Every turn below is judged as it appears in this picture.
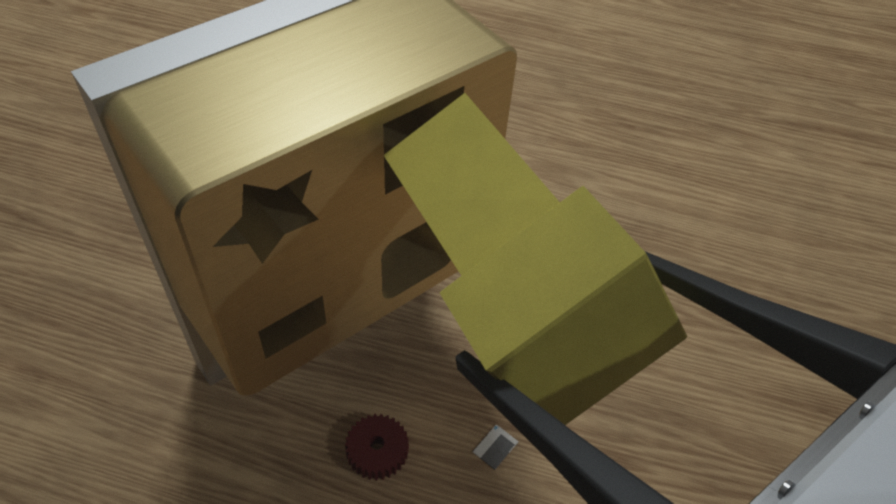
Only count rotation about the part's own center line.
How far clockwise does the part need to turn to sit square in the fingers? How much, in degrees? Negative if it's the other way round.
28

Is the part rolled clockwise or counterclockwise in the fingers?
Counterclockwise

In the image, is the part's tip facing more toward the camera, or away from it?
Away
